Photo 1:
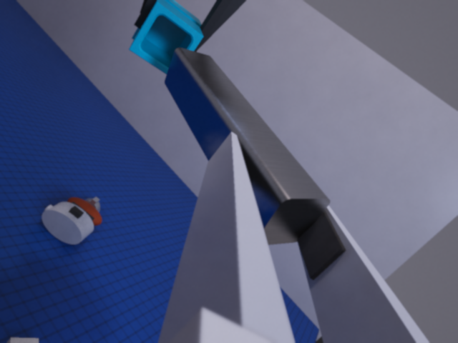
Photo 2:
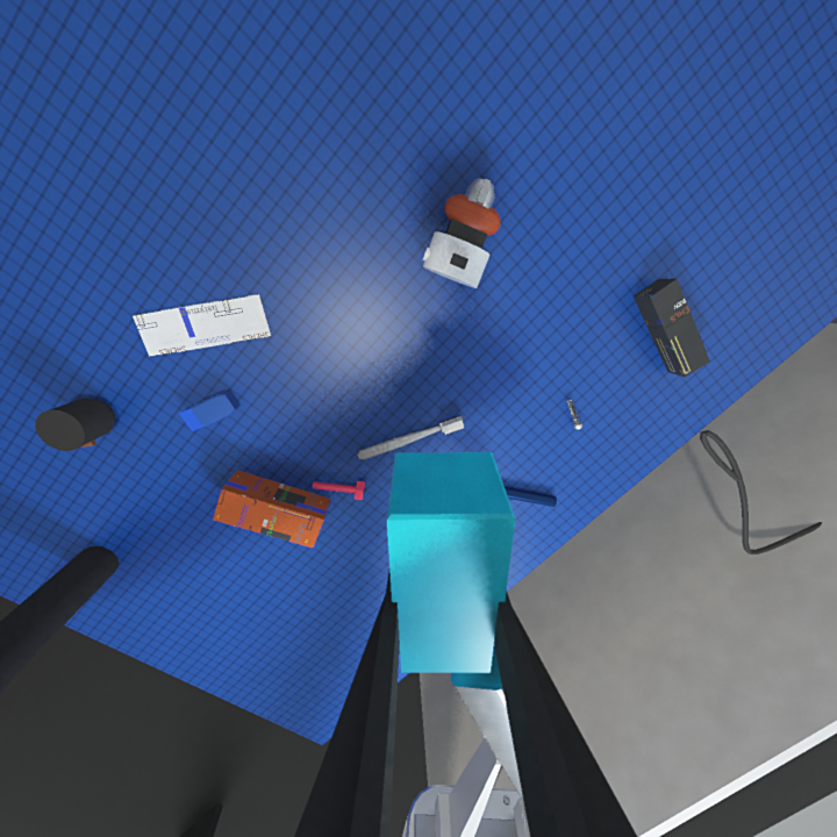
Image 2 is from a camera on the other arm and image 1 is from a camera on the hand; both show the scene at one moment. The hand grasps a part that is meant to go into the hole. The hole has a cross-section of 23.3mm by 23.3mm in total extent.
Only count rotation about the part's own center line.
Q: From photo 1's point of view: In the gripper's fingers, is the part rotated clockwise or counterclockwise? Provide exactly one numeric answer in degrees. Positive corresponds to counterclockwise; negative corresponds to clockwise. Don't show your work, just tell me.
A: 14.9
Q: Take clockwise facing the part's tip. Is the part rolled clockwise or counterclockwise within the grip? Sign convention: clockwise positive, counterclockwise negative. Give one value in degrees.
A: 14.9
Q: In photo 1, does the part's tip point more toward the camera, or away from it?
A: Away
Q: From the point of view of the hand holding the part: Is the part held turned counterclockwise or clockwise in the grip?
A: Counterclockwise
